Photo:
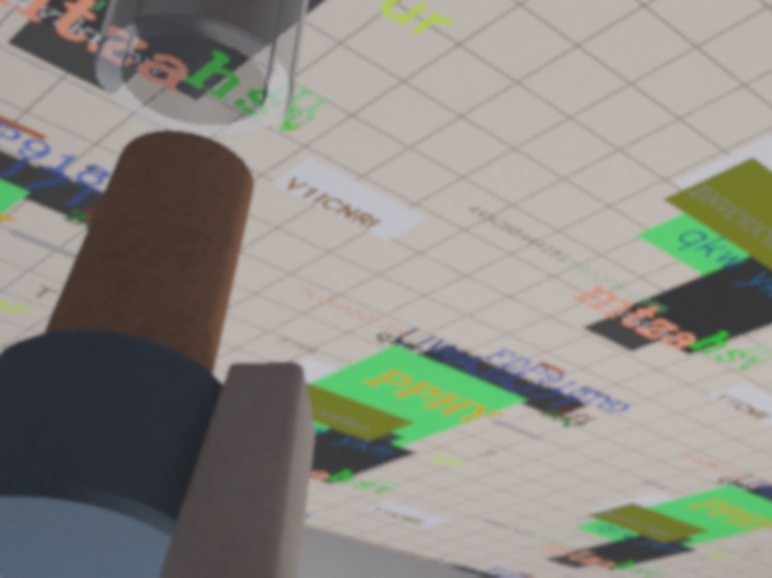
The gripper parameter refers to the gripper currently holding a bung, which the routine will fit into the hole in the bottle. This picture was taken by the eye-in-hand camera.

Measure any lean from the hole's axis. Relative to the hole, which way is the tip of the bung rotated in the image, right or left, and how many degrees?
Right, 4 degrees

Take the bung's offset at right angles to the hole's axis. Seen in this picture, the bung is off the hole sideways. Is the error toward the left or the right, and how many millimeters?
Toward the right, 1 mm

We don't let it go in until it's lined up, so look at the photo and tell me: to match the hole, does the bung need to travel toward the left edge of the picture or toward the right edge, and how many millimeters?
Toward the left edge, 1 mm

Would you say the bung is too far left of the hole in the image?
No

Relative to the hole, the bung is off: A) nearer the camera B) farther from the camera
B

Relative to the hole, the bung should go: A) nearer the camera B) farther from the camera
A

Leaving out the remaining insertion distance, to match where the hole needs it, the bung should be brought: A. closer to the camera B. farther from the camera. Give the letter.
A

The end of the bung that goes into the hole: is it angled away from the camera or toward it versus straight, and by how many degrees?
Away from the camera, 6°

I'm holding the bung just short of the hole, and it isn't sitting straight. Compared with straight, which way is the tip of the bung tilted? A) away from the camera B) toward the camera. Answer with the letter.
A

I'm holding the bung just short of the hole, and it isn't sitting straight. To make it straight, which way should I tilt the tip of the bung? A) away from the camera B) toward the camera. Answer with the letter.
B
